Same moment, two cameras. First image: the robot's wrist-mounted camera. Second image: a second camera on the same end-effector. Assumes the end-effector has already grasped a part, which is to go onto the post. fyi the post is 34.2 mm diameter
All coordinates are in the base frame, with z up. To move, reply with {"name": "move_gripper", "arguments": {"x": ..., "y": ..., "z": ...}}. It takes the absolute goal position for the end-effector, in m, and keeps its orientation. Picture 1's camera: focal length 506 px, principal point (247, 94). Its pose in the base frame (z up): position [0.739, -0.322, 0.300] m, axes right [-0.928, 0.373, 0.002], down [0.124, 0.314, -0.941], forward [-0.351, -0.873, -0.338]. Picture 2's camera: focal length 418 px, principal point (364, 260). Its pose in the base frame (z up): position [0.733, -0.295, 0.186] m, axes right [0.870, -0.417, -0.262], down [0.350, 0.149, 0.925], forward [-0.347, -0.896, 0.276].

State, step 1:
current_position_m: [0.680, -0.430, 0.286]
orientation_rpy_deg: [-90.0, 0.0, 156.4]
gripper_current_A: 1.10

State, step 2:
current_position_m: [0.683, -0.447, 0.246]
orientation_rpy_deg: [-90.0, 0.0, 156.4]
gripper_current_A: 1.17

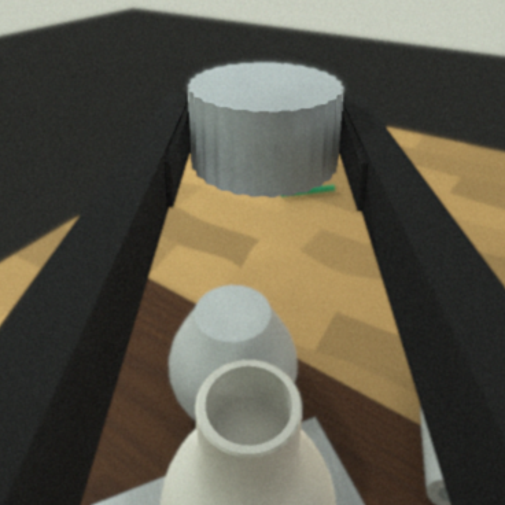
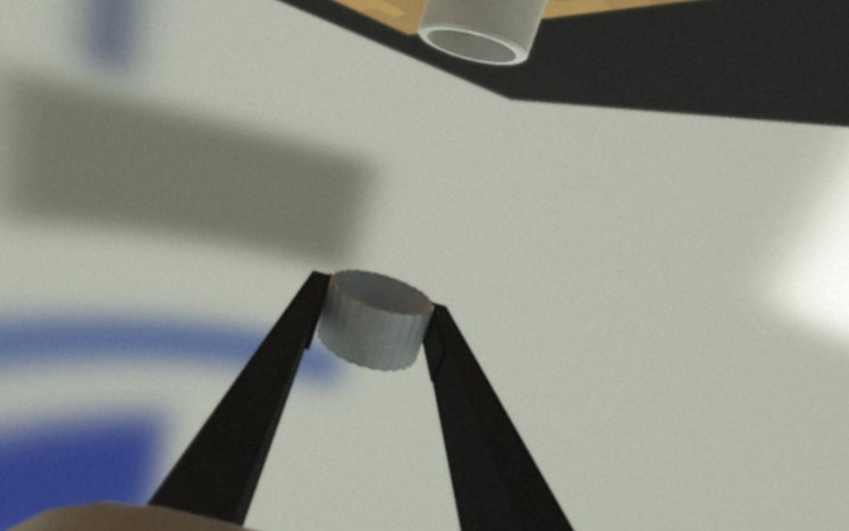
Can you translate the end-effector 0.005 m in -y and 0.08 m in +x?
{"name": "move_gripper", "arguments": {"x": 0.763, "y": -0.452, "z": 0.246}}

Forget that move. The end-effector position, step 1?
[0.680, -0.430, 0.286]
